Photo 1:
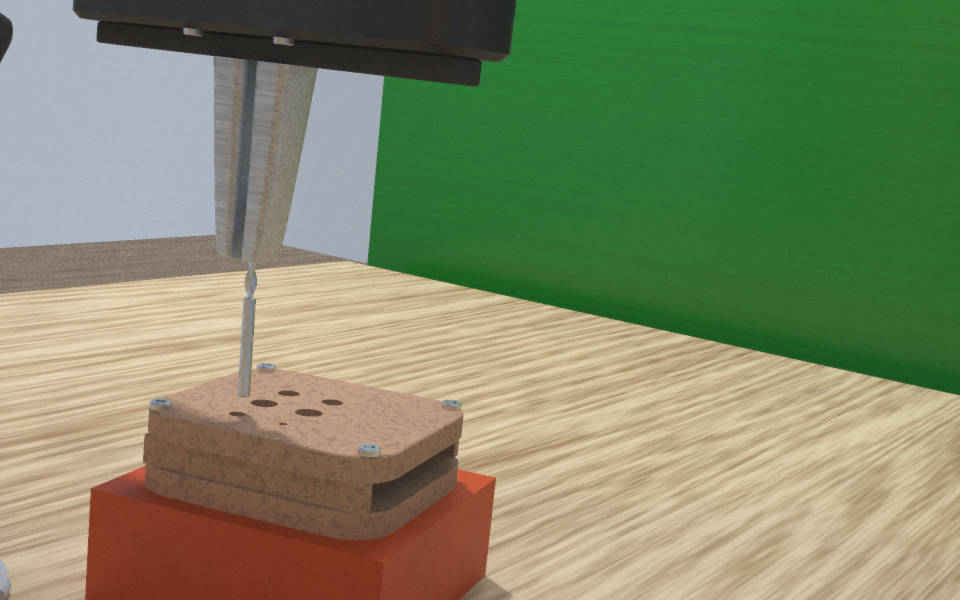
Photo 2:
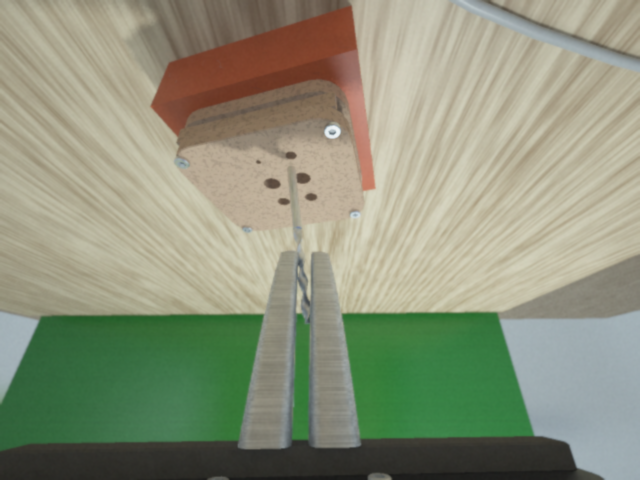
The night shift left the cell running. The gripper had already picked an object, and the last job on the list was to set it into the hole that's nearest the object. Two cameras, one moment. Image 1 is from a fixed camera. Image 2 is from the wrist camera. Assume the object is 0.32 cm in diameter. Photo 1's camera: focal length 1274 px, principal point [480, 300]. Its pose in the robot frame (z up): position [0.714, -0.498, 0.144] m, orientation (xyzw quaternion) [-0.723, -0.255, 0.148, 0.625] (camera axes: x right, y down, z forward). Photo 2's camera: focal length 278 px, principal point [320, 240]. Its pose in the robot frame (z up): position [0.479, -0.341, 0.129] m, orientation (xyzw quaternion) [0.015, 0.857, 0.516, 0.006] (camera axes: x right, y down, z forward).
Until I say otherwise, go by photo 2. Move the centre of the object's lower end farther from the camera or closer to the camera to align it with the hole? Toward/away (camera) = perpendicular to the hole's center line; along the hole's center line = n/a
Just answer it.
Closer
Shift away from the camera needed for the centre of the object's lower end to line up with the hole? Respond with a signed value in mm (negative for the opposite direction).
-2
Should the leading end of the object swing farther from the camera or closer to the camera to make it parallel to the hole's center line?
Farther
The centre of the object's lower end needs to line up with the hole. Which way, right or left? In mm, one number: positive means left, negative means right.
0
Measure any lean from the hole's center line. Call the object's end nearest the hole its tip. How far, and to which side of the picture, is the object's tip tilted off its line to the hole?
7.8° to the left
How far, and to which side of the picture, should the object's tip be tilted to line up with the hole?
7.8° to the right
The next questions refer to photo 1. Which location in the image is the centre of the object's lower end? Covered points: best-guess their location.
[243, 396]
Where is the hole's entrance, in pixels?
[237, 414]
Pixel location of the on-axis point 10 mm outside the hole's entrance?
[240, 376]
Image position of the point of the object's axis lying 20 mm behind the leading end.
[248, 319]
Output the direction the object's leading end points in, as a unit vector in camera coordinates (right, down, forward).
[-0.07, 1.00, 0.02]
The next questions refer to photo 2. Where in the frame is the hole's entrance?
[291, 155]
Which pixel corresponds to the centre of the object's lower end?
[291, 167]
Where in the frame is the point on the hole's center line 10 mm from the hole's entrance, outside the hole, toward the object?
[289, 176]
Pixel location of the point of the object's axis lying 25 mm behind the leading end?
[297, 227]
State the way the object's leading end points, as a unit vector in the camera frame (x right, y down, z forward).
[-0.13, -0.92, 0.37]
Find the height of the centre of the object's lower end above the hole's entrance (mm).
4
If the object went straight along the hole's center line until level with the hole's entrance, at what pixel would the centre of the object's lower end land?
[291, 159]
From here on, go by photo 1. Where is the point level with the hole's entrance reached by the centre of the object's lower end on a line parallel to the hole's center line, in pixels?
[242, 412]
